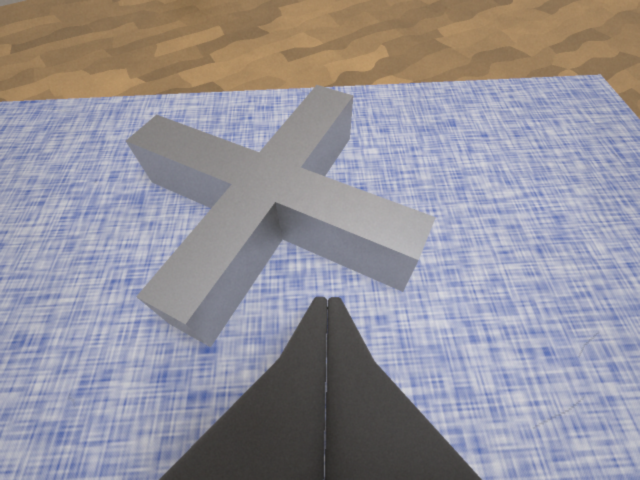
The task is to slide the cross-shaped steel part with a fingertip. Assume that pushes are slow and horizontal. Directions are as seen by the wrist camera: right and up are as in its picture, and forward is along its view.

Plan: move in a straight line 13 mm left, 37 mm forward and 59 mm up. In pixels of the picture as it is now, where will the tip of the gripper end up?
(303, 187)

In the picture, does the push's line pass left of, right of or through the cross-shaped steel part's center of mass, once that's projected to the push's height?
Right of it

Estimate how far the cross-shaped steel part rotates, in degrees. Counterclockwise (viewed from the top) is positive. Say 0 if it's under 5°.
17

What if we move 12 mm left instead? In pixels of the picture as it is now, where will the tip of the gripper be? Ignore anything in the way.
(299, 305)
